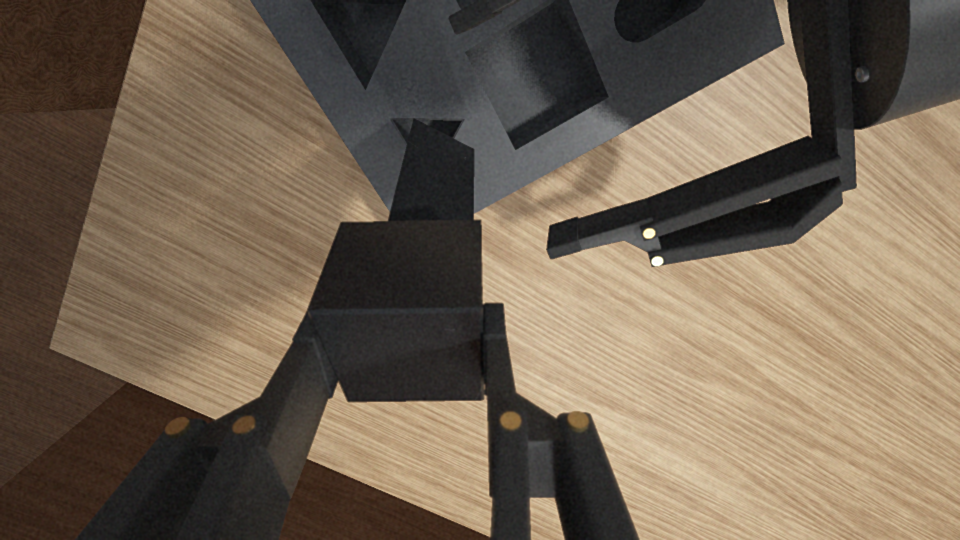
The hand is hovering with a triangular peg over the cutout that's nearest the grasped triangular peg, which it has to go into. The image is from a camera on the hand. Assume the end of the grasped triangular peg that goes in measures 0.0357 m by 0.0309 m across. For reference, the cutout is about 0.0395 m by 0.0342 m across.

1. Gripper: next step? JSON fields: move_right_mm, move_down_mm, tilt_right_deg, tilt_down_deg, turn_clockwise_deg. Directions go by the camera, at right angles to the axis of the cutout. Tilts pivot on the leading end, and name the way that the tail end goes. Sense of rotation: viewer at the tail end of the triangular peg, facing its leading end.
{"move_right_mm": -6.4, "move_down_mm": -2.7, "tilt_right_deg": 0, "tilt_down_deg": -20, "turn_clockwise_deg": -28}
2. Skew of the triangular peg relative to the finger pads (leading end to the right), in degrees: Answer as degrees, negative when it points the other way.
0
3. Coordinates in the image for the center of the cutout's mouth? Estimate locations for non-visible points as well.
[427, 141]
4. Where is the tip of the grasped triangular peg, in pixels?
[436, 149]
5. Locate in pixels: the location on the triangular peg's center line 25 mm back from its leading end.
[433, 173]
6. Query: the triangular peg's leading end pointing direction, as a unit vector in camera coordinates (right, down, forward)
[-0.01, -0.68, 0.73]
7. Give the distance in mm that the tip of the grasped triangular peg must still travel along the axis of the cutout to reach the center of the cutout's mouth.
Unclear from nearly end-on: probably 7 to 34 mm. A side view would help.
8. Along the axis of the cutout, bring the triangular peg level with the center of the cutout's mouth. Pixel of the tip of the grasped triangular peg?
[439, 146]
